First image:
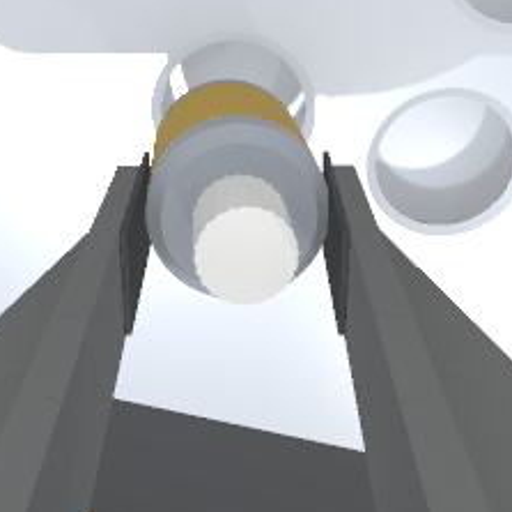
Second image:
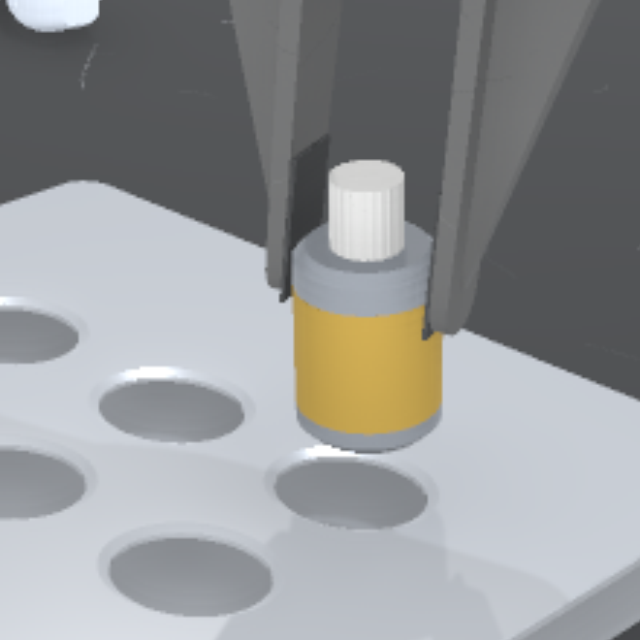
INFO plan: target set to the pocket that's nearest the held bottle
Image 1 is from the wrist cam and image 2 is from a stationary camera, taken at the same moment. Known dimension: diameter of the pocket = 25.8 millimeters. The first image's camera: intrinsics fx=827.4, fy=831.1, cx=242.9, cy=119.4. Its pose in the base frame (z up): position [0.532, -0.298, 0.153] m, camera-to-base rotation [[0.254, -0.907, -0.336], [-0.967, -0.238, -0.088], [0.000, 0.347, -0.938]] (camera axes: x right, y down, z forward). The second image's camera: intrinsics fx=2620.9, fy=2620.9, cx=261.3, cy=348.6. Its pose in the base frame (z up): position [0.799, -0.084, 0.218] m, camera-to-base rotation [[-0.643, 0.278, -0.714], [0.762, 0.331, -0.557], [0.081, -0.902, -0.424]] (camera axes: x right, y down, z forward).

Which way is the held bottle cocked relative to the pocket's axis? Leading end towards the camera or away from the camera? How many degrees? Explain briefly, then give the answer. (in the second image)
If it were straight, the held bottle would be seen about 64° from end-on
It's seen about 59° from end-on
Its rear end leans 64 - 59 = 5° towards the camera, so its leading end points away from the camera
Final answer: 5° away

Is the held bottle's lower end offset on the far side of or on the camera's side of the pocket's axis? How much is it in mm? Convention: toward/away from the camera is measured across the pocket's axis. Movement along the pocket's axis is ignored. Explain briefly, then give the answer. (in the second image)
The second image: leading end at (369, 422), pocket at (351, 487)
The first image: leading end at (226, 148), pocket at (233, 111)
Let g be the gap along the axis, d the offset away from the second image's camera, and s the offset to the right in the second image
s ≈ 1.8 mm
In the second image it looks 11.0 mm out along the axis: 0.88 g + 0.47 d = 11.0
In the first image it looks 6.1 mm out along the axis: 0.34 g + 0.87 d + 0.36 s = 6.1
Solving: g = 11.6 mm, d = 1.7 mm
Final answer: 1.7 mm to the far side

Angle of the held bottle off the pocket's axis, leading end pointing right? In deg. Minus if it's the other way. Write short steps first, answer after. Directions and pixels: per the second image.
Leading end at (369, 422)
30 mm back along its center line: (367, 261)
If it were straight, that would be at (387, 255)
The difference has a component of 19.5 px left
At about 6.25 px/mm, that's 19.5 / 6.25 = 3.1 mm
Its rear end leans asin(3.1 / 30) = 6° that way, so its leading end points right
Final answer: 6
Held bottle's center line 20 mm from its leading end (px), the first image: (233, 186)
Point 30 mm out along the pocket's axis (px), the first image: (231, 182)
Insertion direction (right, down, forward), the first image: [0.00, -0.35, 0.94]
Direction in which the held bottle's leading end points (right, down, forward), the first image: [-0.07, -0.24, 0.97]
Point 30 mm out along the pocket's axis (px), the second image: (369, 324)
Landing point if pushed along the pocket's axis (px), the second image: (362, 483)
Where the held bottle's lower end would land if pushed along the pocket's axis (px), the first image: (228, 123)

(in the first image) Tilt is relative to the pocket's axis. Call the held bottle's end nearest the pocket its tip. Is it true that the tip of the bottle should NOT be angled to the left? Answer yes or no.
yes

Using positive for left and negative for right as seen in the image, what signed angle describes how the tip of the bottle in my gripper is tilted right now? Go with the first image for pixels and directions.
4°

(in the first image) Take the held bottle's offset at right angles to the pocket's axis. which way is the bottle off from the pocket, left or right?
left

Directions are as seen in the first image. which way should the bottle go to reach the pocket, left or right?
right
